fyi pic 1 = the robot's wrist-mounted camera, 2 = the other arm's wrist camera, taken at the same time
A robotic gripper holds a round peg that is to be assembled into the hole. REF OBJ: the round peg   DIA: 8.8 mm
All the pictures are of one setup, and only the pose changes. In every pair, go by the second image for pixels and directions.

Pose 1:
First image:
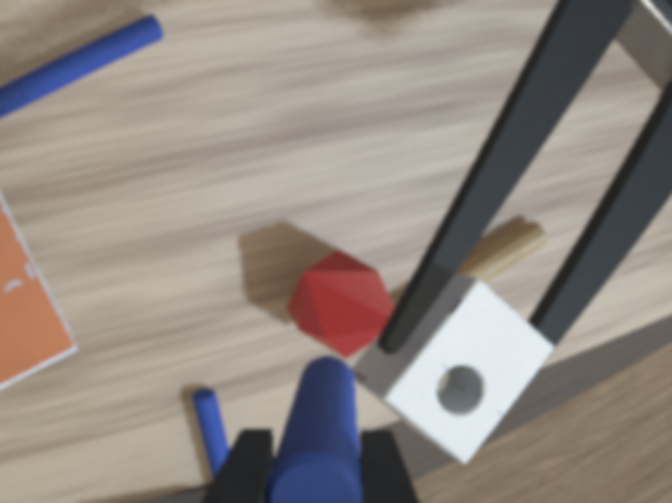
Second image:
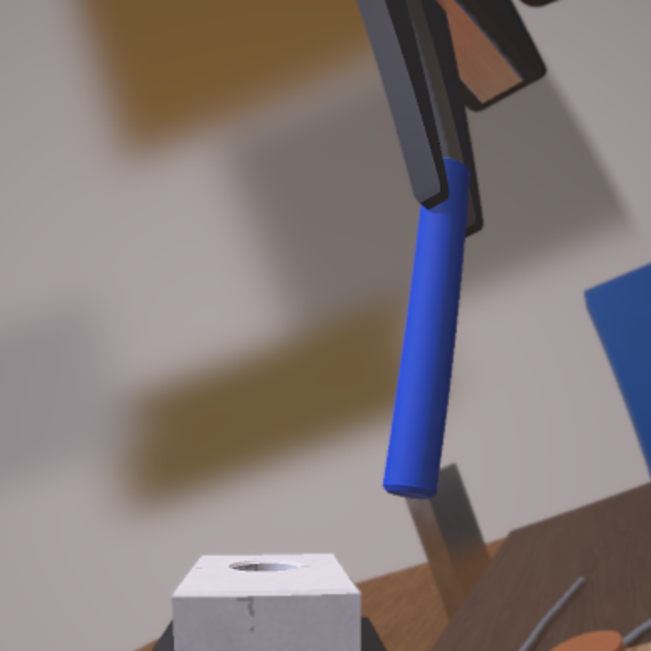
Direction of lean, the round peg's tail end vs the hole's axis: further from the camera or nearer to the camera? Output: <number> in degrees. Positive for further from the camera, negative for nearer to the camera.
10.2

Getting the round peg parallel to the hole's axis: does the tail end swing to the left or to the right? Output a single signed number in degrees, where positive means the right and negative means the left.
-10.4

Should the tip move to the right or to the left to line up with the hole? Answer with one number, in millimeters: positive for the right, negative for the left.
-21.3

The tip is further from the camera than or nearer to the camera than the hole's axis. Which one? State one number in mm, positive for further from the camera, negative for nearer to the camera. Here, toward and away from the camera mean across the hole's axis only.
16.3
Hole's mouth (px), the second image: (265, 565)
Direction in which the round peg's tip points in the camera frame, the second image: [-0.18, 0.97, -0.16]

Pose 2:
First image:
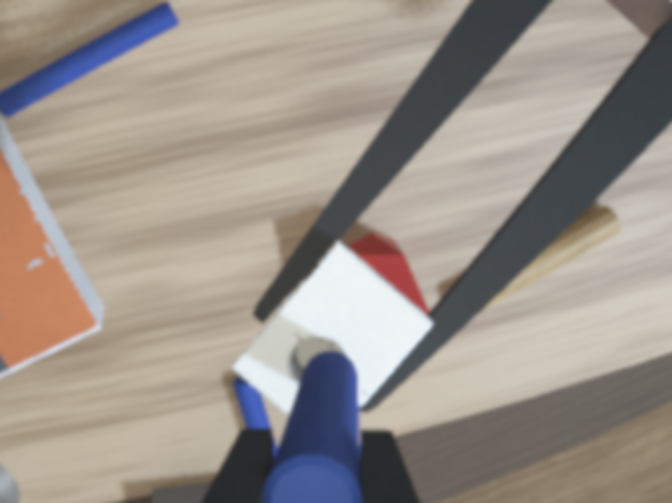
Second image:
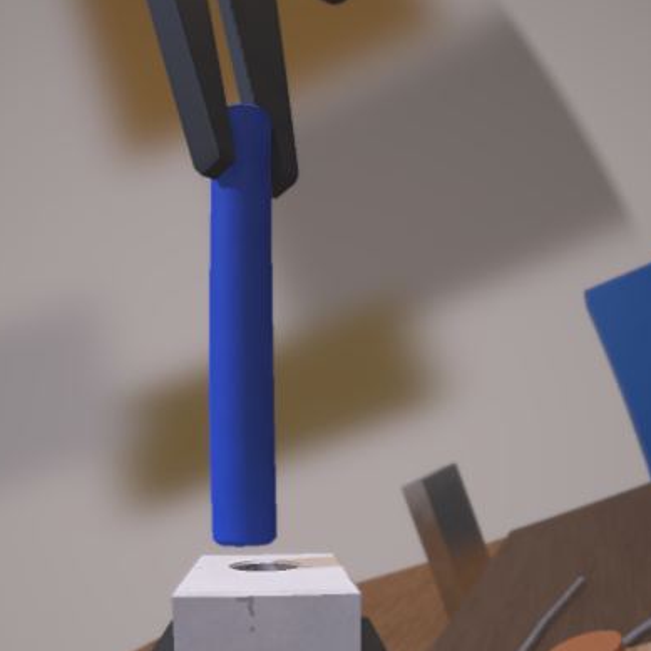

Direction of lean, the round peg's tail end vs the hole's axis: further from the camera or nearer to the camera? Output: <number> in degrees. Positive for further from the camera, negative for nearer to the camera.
0.9

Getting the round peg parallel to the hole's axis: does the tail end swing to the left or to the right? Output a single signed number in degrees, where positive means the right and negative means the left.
0.2

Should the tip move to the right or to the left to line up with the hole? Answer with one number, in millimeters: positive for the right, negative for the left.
2.7

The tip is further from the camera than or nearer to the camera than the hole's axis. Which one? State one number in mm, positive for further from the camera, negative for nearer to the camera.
-0.2
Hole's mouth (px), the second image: (265, 565)
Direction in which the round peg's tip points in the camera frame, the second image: [0.02, 1.00, -0.01]

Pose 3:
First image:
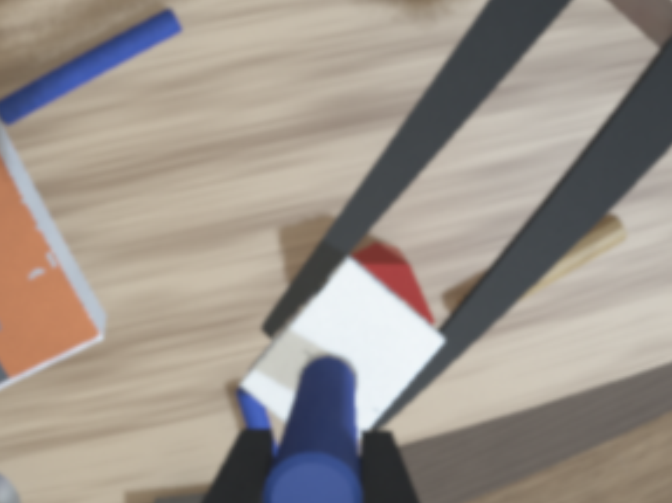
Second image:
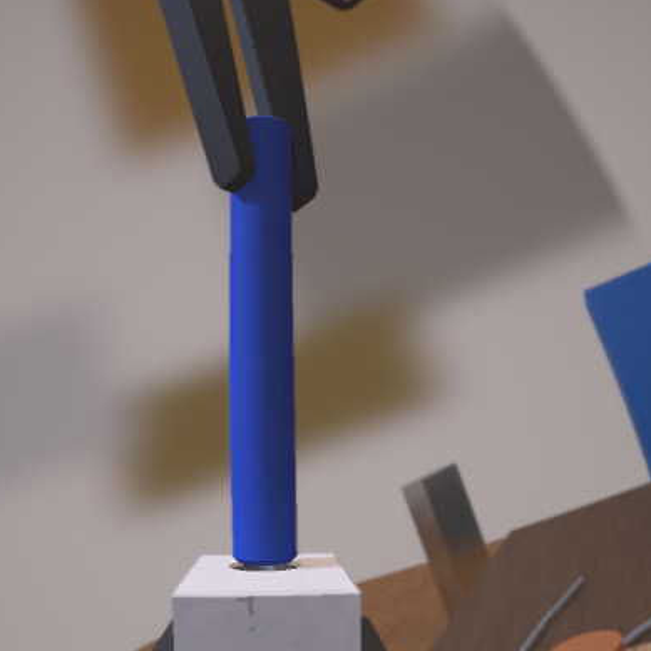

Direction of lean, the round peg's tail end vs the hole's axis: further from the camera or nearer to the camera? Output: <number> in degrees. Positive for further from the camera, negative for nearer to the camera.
0.0

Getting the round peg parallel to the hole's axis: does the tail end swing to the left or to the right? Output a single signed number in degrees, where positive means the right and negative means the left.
0.0

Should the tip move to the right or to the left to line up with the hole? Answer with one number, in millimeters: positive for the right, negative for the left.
0.0

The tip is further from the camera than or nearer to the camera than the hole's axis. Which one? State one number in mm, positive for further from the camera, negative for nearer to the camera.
0.0
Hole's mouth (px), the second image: (265, 565)
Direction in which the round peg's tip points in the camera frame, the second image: [0.02, 1.00, 0.00]

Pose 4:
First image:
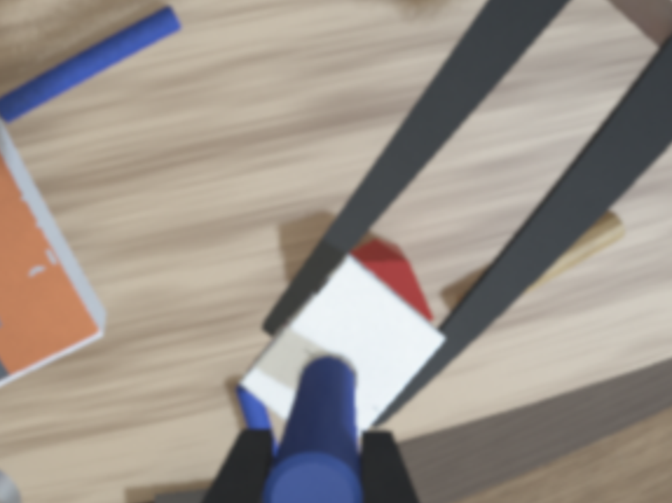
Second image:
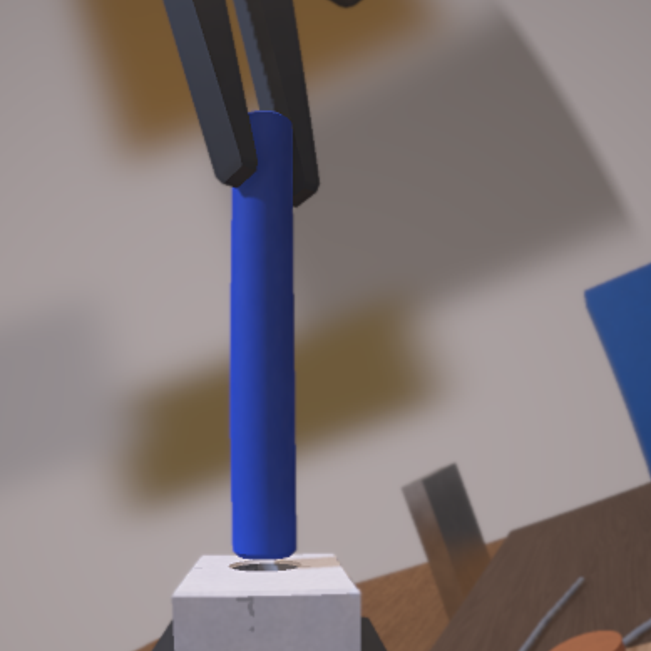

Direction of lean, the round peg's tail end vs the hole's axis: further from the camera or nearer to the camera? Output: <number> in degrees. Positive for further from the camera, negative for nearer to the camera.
-0.2

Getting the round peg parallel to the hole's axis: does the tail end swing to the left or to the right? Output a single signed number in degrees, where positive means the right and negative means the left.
-0.3

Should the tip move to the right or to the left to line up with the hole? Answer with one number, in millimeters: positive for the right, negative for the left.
0.1

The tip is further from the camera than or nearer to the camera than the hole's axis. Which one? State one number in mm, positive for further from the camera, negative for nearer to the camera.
0.1
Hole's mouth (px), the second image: (265, 565)
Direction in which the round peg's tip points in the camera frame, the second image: [0.01, 1.00, 0.01]
